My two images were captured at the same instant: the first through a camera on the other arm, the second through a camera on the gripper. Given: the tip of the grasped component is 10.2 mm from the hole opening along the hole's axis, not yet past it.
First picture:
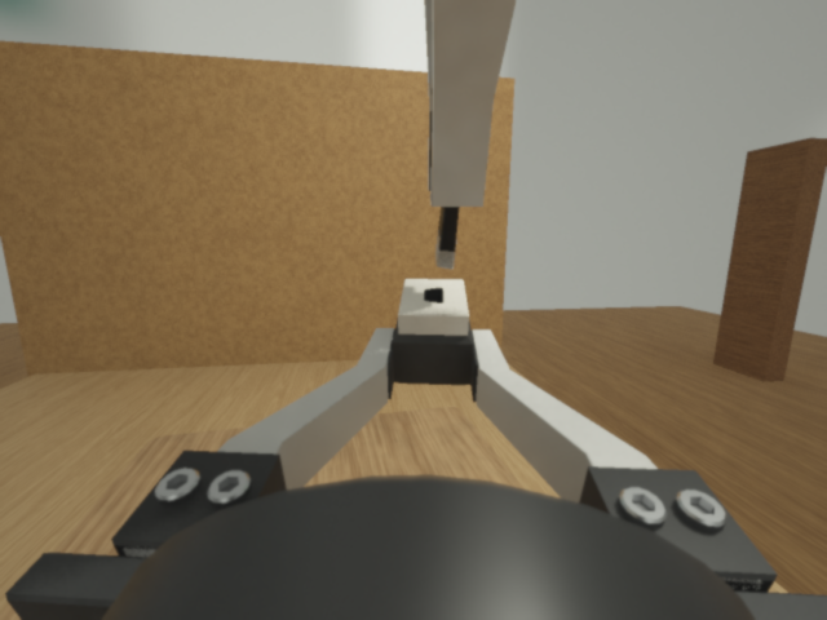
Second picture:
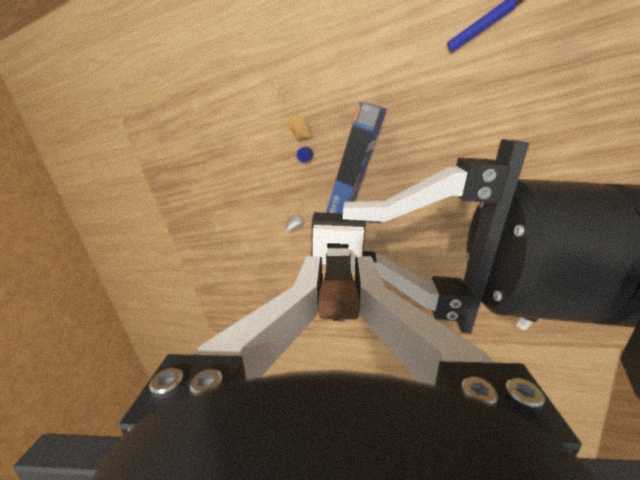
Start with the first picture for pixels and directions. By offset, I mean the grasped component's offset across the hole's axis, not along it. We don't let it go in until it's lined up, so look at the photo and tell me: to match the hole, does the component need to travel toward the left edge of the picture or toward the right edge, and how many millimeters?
Toward the left edge, 2.7 mm
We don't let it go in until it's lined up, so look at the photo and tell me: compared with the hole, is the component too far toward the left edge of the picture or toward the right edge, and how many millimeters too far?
Toward the right edge, 2.7 mm
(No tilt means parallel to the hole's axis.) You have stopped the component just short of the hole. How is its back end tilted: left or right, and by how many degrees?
Right, 4°
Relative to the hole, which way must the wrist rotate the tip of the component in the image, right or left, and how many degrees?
Right, 4 degrees
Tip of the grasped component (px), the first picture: (443, 262)
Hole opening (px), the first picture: (433, 295)
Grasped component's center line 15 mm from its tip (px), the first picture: (449, 209)
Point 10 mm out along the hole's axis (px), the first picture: (434, 263)
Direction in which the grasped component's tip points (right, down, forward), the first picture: [-0.06, 0.88, 0.47]
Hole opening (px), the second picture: (337, 248)
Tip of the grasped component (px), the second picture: (338, 252)
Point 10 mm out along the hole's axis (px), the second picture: (337, 257)
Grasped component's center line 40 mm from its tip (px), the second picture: (338, 298)
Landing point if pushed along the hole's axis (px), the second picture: (338, 243)
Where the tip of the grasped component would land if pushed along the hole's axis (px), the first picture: (442, 295)
